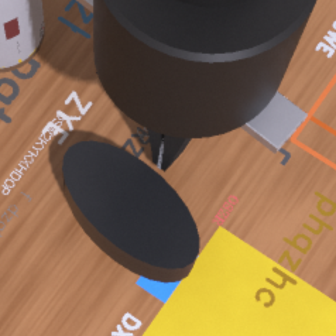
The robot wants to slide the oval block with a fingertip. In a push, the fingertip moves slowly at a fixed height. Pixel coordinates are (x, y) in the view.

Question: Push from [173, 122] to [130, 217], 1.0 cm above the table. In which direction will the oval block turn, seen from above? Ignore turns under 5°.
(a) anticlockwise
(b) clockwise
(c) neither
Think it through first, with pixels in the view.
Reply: In the view, it goes mostly down.
The center of mass is at [129, 212].
The push's line passes through the center of mass.
Pushing down, through the center of mass, slides it with almost no turn.
Answer: c
